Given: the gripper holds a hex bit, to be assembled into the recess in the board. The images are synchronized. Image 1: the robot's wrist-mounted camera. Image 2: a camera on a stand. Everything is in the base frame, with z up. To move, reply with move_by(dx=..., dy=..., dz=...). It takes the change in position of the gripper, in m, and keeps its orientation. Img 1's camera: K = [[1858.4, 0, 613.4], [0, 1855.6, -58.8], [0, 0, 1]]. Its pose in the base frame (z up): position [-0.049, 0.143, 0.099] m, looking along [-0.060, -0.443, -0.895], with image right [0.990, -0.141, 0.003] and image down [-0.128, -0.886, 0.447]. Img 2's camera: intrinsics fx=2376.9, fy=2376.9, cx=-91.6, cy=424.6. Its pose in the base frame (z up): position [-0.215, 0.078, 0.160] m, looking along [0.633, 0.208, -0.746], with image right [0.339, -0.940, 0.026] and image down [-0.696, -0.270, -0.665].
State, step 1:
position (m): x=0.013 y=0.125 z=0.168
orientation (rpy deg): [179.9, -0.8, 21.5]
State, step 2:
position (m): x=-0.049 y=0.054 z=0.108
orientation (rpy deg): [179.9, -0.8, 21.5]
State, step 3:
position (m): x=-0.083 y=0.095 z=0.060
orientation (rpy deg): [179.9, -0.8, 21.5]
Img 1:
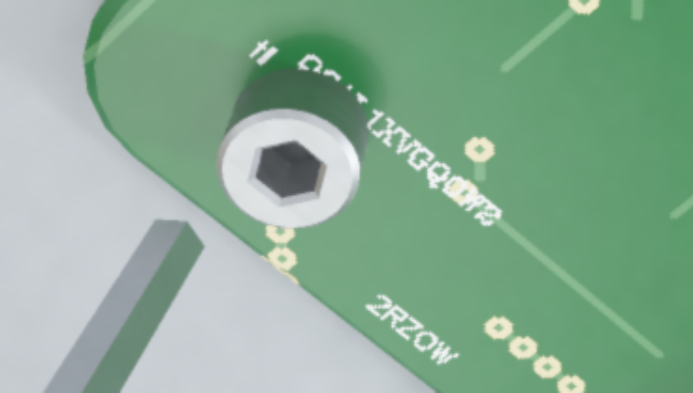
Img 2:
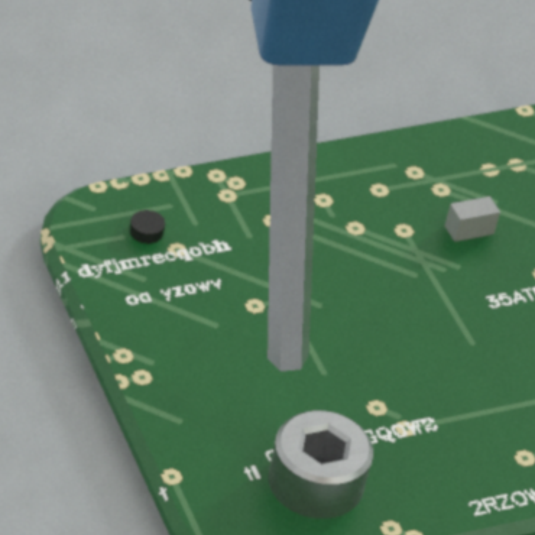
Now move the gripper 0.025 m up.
move_by(dx=0.000, dy=0.000, dz=0.025)
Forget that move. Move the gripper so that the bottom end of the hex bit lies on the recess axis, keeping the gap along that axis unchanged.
move_by(dx=0.003, dy=-0.004, dz=0.000)
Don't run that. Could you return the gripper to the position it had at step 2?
move_by(dx=0.034, dy=-0.041, dz=0.048)
